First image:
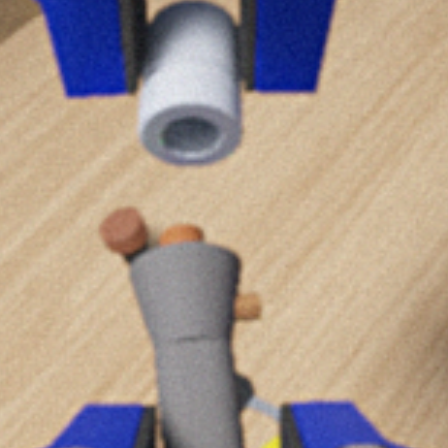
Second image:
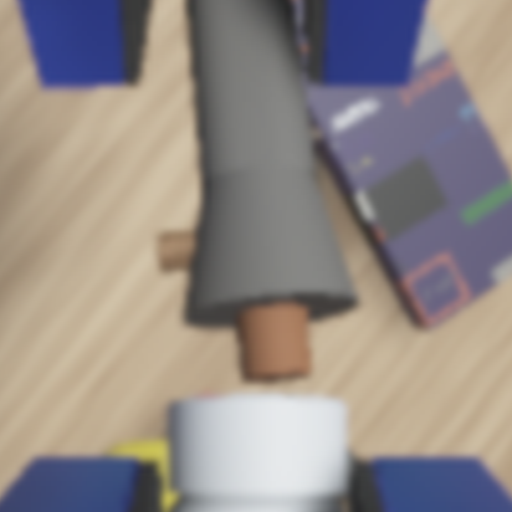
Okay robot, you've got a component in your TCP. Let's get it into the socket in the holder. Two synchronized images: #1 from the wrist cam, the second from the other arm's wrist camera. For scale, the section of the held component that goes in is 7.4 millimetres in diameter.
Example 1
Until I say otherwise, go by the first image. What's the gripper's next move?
Tilt the component's rear end 5° left, pivoting on its tip. Move the component 1.1 mm right and 19.6 mm to the near side. Then push it straight in.
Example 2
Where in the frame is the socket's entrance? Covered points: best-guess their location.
(191, 137)
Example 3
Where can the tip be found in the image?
(182, 234)
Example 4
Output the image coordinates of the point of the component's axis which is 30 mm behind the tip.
(200, 413)
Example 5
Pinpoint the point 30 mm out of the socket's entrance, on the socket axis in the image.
(189, 330)
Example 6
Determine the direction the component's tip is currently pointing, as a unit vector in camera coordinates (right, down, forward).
[-0.11, -0.91, 0.39]
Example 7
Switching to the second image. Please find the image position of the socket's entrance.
(255, 402)
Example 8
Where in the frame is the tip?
(277, 378)
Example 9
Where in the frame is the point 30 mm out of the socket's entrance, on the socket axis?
(255, 61)
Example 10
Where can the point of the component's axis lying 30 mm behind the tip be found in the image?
(249, 97)
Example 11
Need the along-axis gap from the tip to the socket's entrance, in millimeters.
4.1 mm
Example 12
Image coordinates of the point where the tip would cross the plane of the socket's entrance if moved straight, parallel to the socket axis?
(277, 419)
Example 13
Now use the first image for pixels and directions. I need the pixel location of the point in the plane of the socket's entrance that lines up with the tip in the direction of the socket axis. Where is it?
(182, 214)
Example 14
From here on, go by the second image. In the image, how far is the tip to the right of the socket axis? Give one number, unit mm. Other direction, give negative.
+1.9
